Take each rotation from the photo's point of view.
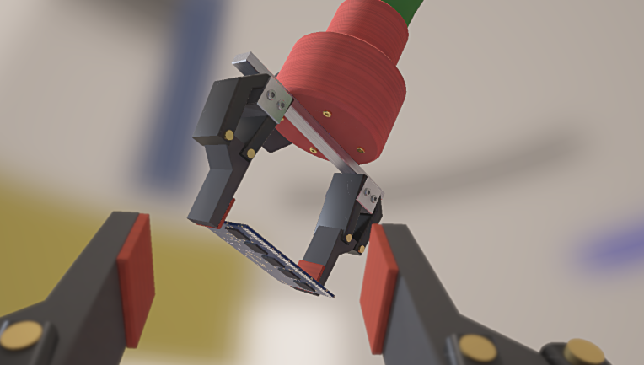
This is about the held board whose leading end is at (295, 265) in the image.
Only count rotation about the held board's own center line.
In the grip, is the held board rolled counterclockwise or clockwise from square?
Clockwise
